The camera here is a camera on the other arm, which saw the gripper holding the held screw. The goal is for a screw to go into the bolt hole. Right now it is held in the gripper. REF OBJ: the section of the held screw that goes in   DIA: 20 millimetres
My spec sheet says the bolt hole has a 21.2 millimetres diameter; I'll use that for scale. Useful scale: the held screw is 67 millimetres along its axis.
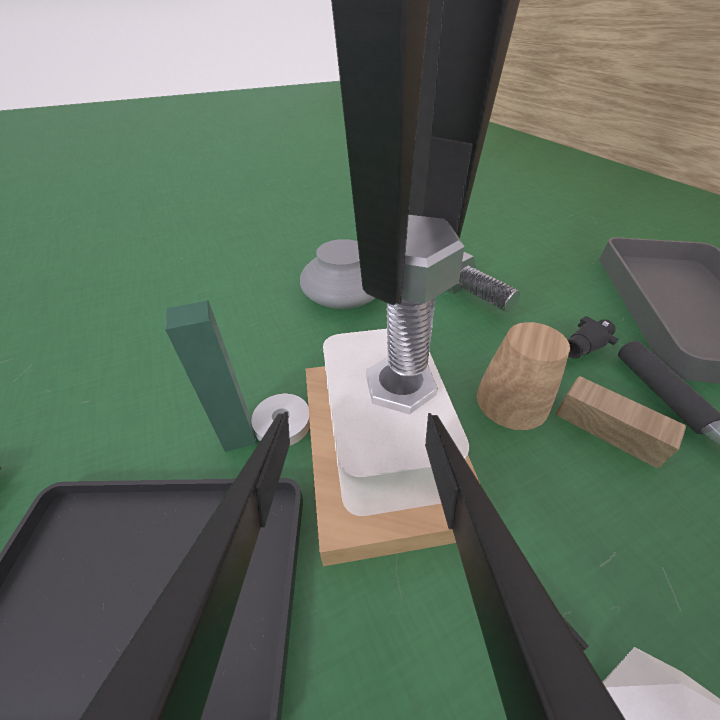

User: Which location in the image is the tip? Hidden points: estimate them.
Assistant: (407, 362)

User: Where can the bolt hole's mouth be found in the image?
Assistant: (401, 378)

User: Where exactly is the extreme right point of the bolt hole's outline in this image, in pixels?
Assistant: (423, 380)

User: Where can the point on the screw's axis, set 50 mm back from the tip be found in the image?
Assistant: (411, 275)

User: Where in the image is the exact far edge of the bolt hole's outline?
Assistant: (402, 362)

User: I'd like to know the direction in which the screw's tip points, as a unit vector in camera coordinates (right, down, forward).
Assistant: [0.06, 0.67, 0.74]

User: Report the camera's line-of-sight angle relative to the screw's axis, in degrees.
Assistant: 42°

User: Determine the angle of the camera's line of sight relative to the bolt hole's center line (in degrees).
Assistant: 43°

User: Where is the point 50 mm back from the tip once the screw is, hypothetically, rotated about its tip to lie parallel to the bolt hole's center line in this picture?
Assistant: (417, 271)

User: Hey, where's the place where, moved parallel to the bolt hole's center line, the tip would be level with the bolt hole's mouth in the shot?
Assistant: (407, 367)

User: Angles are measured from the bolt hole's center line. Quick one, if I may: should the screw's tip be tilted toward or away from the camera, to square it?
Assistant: Toward

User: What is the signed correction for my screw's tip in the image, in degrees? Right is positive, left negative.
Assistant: -2°

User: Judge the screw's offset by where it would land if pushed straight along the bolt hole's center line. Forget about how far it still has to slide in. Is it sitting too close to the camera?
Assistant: No

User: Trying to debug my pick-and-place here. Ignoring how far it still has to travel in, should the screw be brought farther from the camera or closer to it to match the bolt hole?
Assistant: Closer

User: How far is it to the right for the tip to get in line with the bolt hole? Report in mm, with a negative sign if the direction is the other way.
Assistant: -2.4

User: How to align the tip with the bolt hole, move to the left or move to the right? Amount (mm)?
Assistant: Left, 2.4 mm
